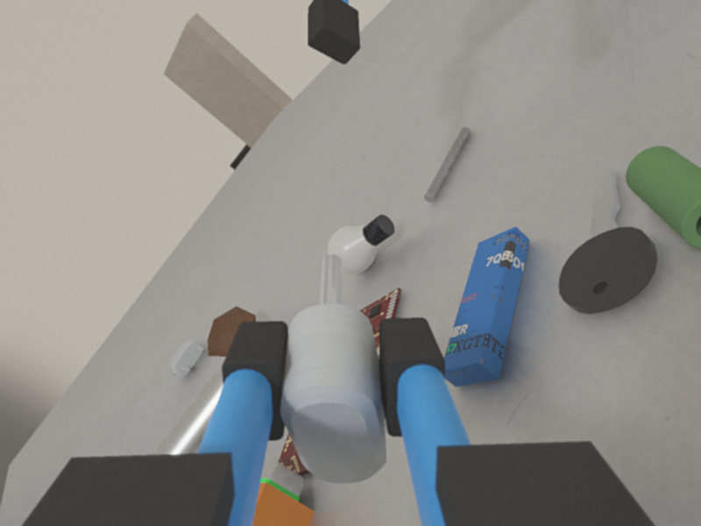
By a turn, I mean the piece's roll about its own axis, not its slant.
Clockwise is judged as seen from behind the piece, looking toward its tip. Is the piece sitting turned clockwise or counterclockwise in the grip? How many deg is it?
10° counterclockwise
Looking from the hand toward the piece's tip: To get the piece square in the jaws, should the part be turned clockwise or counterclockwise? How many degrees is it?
10° clockwise
